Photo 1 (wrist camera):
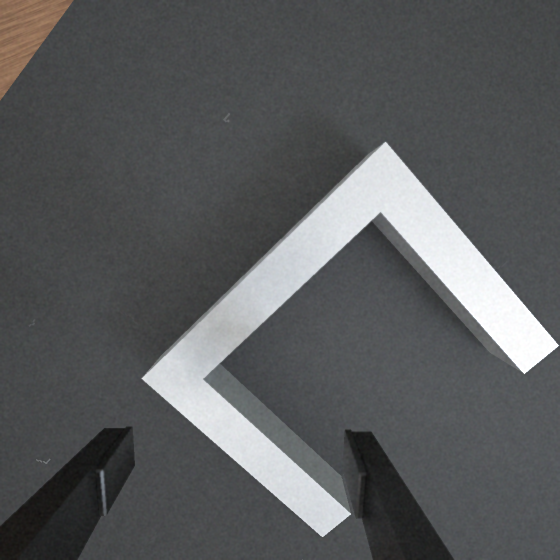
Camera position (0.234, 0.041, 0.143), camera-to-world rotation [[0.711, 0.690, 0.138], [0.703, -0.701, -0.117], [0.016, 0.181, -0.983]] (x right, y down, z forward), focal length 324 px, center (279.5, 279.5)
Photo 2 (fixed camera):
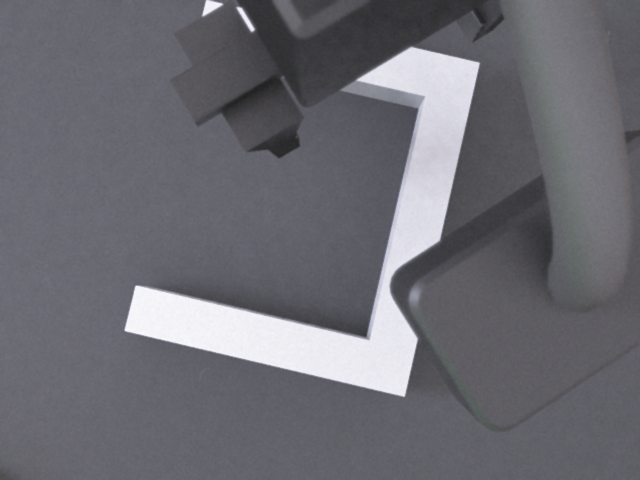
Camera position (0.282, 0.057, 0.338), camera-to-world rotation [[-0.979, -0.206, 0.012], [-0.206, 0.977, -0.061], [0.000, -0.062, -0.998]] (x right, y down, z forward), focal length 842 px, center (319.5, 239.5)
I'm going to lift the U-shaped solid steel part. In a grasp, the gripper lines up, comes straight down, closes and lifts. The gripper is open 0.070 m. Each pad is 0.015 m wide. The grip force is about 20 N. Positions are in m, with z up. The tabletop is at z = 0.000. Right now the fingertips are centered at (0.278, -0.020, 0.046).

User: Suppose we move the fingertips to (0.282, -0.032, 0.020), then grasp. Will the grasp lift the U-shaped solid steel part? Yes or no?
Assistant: No

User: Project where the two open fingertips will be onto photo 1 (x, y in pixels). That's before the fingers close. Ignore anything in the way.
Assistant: (148, 426) and (315, 429)

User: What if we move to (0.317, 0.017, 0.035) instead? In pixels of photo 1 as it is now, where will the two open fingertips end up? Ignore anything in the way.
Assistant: (294, 424) and (480, 427)

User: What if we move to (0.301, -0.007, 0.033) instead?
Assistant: (220, 436) and (403, 439)

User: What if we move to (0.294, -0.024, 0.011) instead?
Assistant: (189, 419) and (344, 421)

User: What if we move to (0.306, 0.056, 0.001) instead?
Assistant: (334, 308) and (486, 311)

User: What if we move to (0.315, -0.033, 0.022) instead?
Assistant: (206, 479) and (369, 481)

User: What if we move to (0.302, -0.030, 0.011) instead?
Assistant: (193, 440) and (347, 442)
